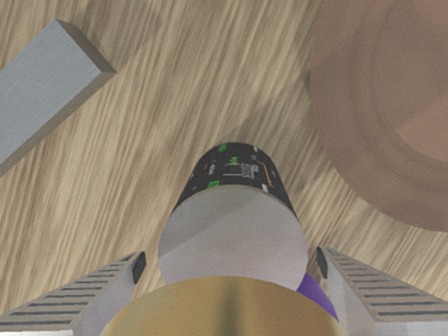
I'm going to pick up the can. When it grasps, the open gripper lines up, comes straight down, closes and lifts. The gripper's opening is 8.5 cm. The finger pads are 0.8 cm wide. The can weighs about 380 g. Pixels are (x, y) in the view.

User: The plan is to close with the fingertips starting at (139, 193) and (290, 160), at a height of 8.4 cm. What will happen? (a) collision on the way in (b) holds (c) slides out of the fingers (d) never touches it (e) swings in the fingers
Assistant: c
